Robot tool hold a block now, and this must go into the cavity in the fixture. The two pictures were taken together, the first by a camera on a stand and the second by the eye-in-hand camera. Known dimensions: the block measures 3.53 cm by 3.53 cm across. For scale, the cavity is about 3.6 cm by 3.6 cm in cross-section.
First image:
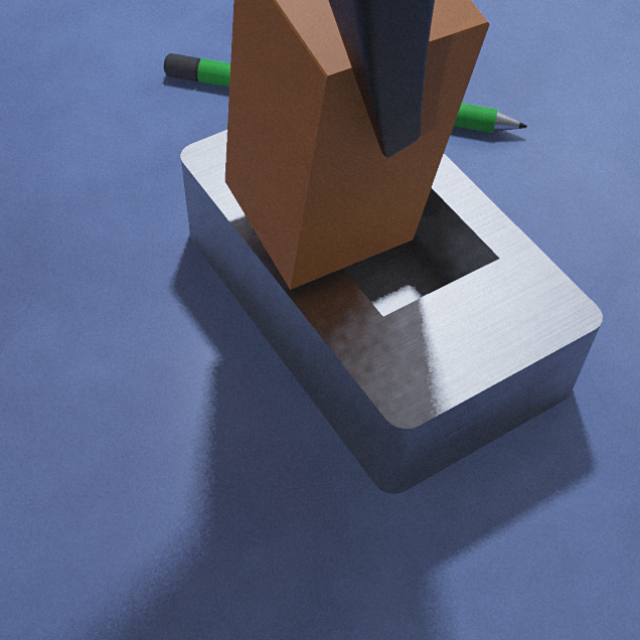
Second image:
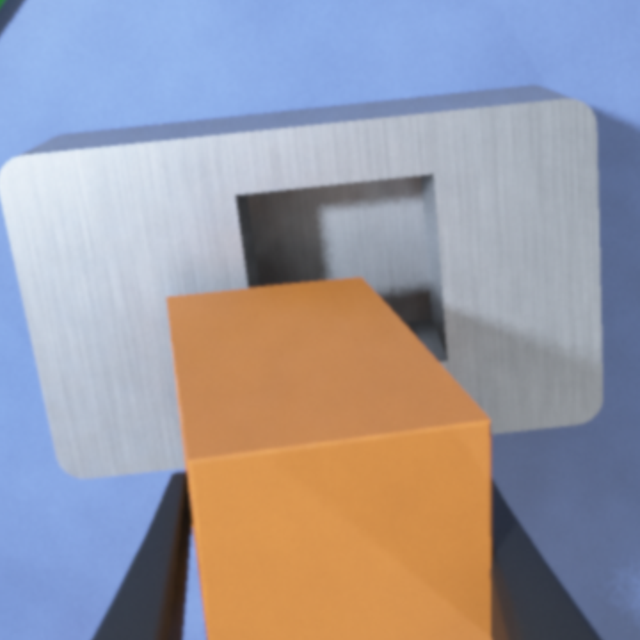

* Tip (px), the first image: (318, 211)
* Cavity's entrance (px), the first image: (401, 240)
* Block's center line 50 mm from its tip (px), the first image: (346, 67)
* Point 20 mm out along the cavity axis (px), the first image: (409, 182)
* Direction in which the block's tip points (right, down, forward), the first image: [-0.12, 0.44, 0.89]
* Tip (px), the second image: (272, 378)
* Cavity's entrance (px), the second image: (344, 280)
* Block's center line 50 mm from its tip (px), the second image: (320, 497)
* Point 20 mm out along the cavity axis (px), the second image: (348, 312)
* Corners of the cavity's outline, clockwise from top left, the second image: (234, 194), (433, 173), (447, 361), (260, 381)
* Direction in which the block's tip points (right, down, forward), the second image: [-0.22, -0.29, 0.93]
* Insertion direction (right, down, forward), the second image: [-0.05, -0.32, 0.95]
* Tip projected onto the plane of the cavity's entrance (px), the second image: (273, 368)
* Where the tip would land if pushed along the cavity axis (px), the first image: (317, 226)
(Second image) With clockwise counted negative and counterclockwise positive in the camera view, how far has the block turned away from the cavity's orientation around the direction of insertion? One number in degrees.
-3°
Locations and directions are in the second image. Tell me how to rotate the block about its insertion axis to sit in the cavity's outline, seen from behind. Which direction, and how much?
Counterclockwise, 3 degrees
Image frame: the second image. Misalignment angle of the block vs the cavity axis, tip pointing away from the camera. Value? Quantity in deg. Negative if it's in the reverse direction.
1
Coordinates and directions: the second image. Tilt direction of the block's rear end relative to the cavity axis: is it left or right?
Right
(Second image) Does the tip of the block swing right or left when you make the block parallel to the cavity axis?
Right
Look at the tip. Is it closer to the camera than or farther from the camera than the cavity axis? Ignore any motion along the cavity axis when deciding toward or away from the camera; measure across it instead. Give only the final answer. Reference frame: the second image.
Farther
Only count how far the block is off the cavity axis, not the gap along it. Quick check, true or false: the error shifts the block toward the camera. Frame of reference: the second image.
False
